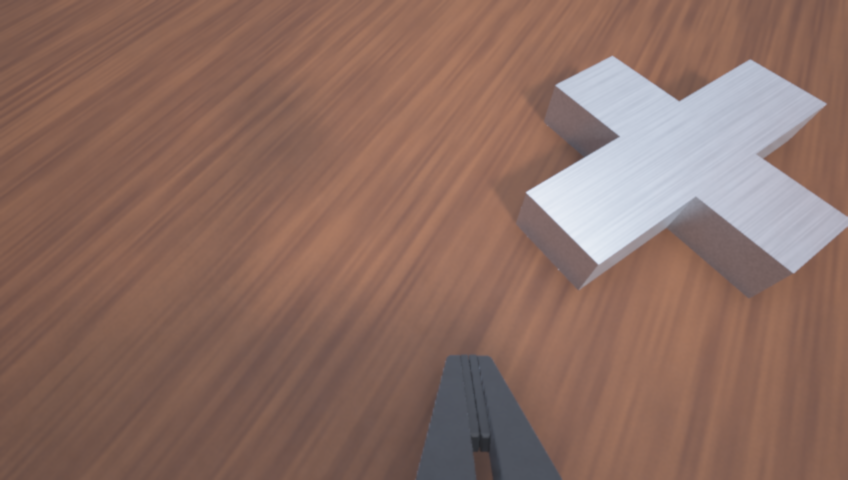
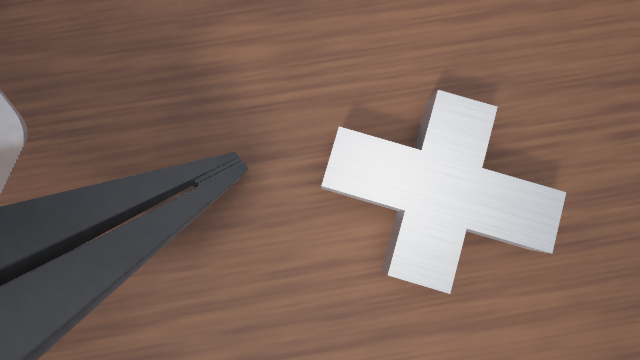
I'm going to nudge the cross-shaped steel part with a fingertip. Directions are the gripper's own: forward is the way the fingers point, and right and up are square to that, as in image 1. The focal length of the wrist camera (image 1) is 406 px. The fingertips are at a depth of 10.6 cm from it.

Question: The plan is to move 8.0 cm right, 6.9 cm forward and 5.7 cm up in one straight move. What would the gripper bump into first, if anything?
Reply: The cross-shaped steel part
